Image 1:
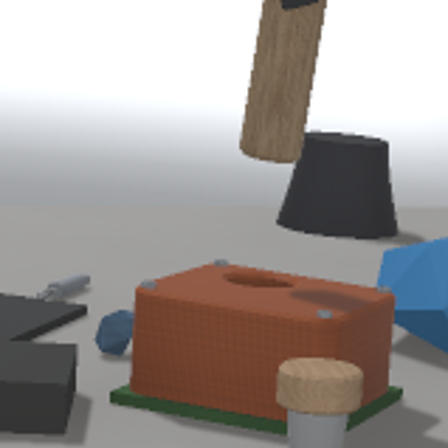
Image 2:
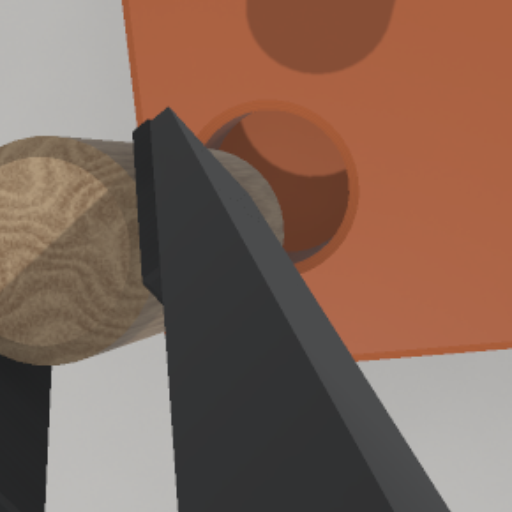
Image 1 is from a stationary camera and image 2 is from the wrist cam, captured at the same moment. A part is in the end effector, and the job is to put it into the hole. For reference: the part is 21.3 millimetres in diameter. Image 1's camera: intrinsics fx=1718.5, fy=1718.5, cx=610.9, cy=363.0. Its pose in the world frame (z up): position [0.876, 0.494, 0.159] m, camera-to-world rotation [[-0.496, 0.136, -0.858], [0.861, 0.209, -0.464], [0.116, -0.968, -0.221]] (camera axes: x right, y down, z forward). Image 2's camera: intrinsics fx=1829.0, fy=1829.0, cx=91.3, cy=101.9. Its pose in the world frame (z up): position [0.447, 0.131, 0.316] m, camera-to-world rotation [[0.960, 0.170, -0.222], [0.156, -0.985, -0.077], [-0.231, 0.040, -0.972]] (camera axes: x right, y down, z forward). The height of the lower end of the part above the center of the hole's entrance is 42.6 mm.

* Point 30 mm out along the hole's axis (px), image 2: [238, 208]
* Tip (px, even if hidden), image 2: [205, 230]
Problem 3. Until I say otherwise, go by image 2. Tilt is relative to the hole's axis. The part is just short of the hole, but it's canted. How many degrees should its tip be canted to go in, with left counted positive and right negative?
+2°
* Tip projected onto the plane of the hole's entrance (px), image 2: [253, 200]
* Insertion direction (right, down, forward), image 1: [-0.12, 0.97, 0.22]
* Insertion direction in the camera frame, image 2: [0.23, -0.04, 0.97]
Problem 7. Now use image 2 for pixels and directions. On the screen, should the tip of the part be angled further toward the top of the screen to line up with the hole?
Yes
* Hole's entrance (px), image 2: [268, 189]
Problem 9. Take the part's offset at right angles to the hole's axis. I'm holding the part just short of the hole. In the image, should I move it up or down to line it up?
up
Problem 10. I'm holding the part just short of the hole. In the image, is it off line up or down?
down
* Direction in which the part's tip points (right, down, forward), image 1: [-0.21, 0.96, 0.21]
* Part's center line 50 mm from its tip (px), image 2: [103, 243]
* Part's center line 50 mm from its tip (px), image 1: [292, 15]
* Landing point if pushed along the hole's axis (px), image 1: [260, 278]
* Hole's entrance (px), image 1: [260, 279]
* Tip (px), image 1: [268, 158]
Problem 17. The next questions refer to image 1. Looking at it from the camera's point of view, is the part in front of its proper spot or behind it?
behind
